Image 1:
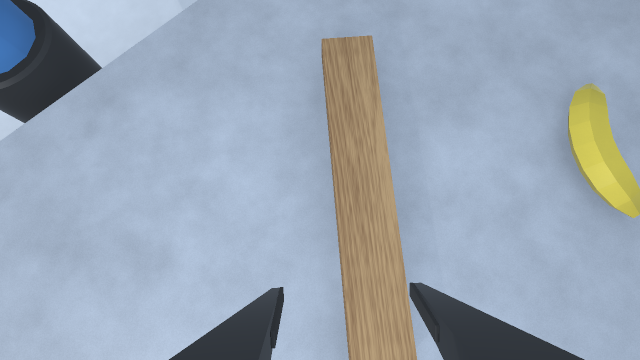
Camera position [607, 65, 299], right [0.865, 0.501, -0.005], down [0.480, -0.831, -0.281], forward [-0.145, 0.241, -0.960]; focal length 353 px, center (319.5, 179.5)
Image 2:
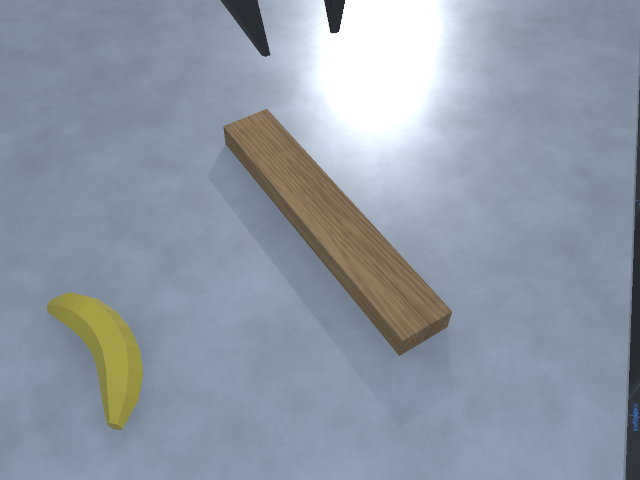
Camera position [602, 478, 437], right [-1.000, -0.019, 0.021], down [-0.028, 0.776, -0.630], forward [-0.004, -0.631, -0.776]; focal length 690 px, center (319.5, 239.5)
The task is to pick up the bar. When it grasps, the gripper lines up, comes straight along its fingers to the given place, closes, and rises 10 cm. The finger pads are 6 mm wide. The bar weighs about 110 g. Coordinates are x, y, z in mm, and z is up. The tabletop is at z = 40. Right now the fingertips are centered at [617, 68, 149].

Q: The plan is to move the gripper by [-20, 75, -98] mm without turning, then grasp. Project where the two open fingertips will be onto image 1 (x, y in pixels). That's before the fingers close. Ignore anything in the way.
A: [328, 182] and [398, 180]

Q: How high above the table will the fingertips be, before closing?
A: 11 mm

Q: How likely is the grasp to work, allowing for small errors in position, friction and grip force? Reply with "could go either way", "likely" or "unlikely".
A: likely
